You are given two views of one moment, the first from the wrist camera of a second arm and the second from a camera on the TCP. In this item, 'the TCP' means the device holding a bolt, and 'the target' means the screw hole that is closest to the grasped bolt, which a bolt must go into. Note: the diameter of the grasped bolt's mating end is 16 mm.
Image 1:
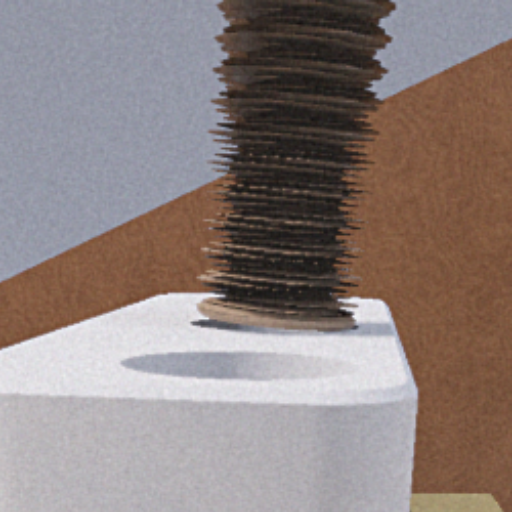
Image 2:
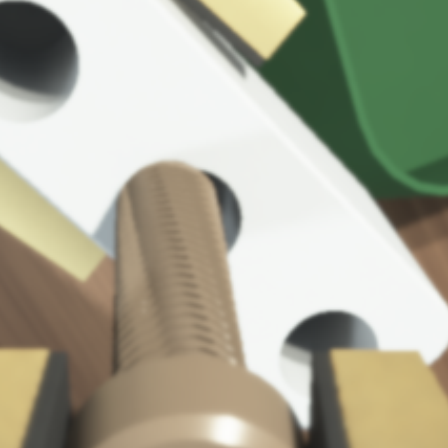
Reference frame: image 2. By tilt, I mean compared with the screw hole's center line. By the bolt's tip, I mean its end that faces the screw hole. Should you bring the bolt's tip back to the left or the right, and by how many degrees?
The left, 4°
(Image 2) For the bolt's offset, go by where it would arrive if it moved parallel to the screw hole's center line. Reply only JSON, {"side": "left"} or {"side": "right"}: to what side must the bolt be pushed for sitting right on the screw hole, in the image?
{"side": "right"}
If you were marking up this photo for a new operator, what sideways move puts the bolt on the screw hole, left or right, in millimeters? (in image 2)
Right, 2.4 mm
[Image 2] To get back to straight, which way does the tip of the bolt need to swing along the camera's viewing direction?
Away from the camera
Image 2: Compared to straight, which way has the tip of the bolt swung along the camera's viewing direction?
Toward the camera
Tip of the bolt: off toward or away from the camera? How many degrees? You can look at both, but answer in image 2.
Toward, 2°
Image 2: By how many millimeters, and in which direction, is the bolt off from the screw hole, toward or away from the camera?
3.2 mm toward the camera
